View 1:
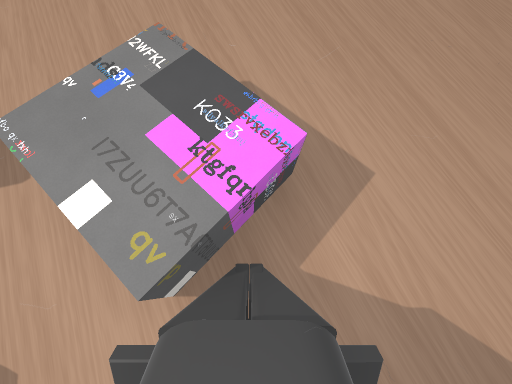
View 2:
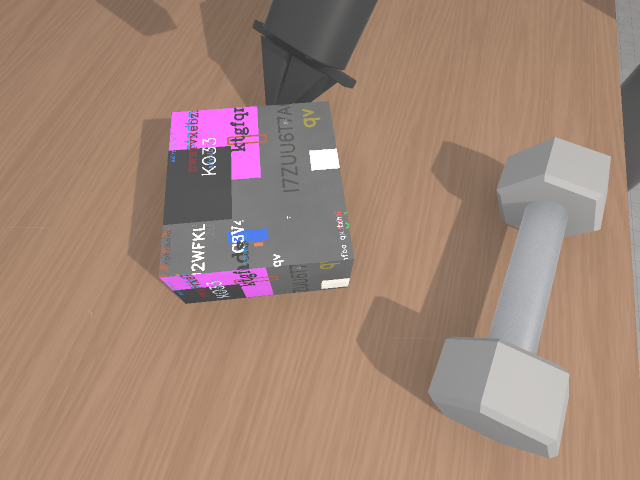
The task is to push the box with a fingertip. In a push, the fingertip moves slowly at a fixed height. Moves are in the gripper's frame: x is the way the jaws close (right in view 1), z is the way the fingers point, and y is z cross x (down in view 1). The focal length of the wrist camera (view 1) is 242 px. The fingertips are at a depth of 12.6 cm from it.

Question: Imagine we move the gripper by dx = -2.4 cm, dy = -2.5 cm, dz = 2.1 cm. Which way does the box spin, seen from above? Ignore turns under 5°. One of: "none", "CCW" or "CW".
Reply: none
